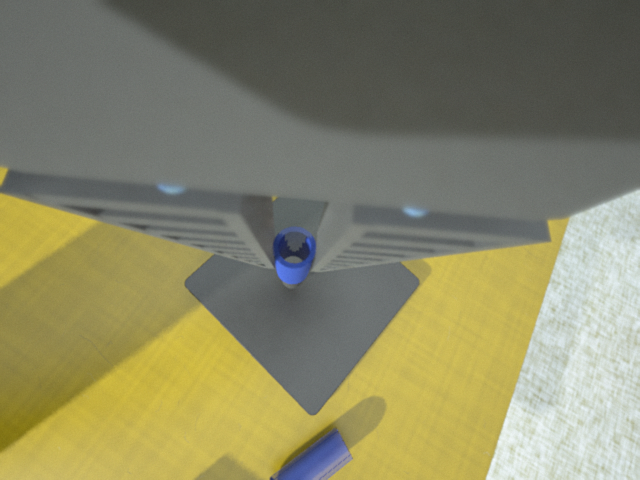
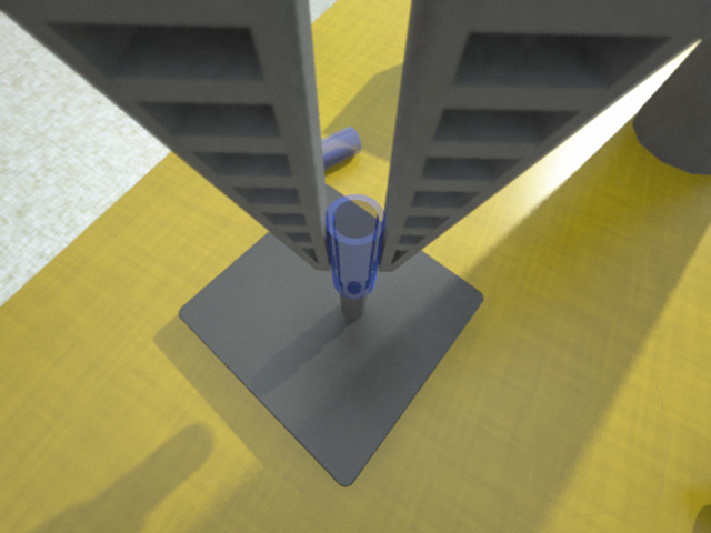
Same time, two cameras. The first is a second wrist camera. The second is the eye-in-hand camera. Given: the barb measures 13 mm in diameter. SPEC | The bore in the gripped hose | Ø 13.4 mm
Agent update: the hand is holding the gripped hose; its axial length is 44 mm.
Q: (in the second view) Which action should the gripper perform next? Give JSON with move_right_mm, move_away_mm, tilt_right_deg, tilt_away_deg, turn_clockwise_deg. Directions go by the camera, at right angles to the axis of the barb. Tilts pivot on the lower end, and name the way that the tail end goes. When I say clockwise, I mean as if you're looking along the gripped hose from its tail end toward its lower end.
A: {"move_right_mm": 0.0, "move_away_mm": 0.0, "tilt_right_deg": 0, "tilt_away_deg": 0, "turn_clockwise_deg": 0}
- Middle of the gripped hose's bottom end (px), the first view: (292, 268)
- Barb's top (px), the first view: (292, 271)
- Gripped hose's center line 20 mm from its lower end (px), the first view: (293, 260)
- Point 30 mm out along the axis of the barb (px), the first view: (293, 259)
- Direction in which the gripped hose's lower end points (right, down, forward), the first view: [-0.11, 0.29, 0.95]
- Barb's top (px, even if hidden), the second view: (354, 287)
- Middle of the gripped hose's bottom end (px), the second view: (354, 279)
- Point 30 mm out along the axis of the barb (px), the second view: (354, 256)
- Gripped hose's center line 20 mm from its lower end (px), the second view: (354, 256)
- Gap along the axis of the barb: 9.3 mm
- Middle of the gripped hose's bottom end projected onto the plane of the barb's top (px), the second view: (354, 287)
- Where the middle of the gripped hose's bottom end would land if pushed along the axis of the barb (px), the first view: (292, 271)
